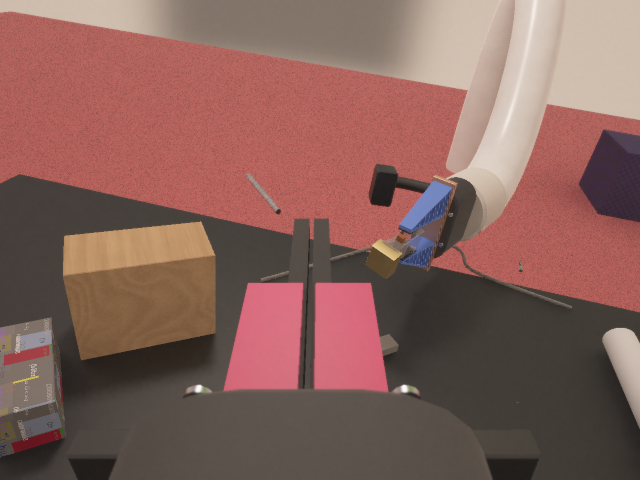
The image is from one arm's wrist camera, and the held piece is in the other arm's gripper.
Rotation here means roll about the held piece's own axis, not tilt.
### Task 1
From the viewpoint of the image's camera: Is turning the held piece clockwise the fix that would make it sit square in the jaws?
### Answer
No

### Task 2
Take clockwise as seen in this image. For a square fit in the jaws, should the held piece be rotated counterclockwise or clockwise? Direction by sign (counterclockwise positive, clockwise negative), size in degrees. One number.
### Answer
9

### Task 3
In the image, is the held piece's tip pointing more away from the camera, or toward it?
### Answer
Toward

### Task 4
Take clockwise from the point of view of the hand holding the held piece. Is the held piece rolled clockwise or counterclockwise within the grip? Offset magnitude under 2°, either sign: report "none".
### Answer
Counterclockwise

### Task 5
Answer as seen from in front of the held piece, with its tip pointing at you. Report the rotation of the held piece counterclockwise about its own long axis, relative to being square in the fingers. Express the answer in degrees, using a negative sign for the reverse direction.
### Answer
-9
